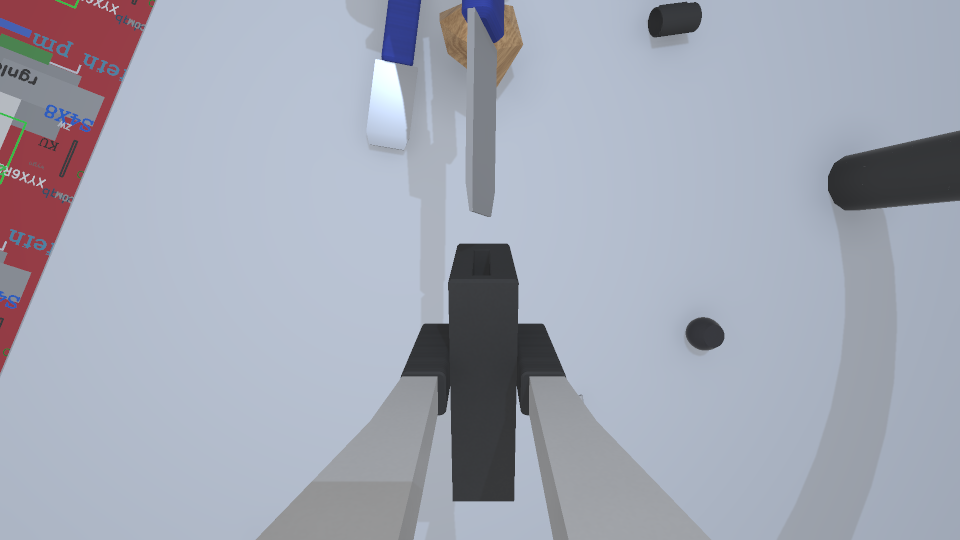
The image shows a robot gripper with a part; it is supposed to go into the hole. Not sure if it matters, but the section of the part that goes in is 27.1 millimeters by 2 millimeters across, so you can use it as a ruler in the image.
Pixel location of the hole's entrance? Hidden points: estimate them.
[481, 261]

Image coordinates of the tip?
[481, 214]

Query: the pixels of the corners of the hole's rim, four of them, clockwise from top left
[474, 249], [489, 249], [490, 275], [472, 275]

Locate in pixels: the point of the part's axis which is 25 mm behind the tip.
[482, 129]

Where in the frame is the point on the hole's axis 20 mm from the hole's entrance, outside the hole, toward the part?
[481, 192]

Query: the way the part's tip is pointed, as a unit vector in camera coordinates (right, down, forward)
[-0.01, 1.00, 0.03]

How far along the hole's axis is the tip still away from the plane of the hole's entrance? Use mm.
12.8 mm

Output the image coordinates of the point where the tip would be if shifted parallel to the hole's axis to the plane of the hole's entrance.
[481, 255]

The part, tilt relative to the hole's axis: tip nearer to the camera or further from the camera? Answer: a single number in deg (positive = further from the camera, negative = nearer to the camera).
-14

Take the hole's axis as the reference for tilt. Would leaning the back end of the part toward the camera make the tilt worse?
No

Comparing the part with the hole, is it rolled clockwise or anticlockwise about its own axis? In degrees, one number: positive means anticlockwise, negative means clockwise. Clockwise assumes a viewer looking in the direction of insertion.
-14

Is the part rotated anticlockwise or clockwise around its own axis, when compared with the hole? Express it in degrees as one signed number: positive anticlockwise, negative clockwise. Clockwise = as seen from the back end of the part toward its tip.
-14

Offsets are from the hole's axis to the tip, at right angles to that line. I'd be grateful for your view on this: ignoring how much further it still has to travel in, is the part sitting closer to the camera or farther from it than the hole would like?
farther

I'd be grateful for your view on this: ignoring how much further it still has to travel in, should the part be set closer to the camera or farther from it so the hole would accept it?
closer

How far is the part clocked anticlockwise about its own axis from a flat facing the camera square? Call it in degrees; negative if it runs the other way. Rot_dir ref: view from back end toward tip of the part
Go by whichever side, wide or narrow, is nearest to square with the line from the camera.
-15

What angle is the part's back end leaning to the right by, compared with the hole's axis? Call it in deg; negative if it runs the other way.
1

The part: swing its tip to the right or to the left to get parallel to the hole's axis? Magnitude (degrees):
1° right
